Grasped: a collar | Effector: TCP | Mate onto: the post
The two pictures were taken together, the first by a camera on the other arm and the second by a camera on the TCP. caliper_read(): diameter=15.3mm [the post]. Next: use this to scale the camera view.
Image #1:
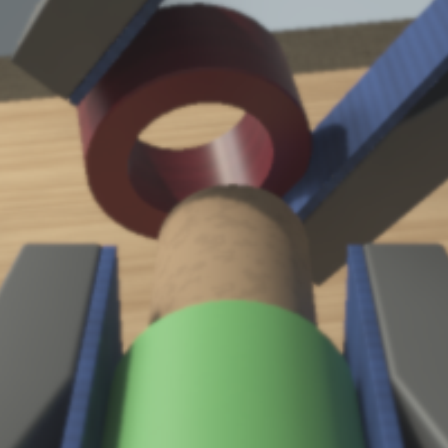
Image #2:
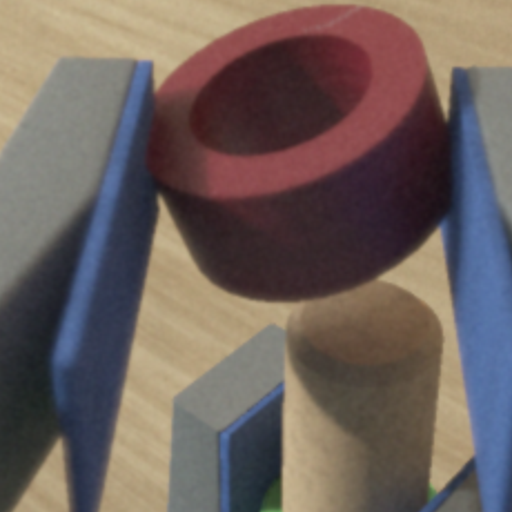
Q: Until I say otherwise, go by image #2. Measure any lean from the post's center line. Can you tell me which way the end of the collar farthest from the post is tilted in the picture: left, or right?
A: Left
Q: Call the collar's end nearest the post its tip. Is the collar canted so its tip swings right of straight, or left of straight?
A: Right
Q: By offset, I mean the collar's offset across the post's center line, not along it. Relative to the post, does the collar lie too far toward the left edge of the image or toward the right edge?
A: It lies too far toward the left edge.
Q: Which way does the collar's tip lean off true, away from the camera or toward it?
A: Away
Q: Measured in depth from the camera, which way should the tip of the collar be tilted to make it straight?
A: Toward the camera
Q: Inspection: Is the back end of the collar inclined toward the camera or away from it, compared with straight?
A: The back end is inclined 7.3° toward the camera.
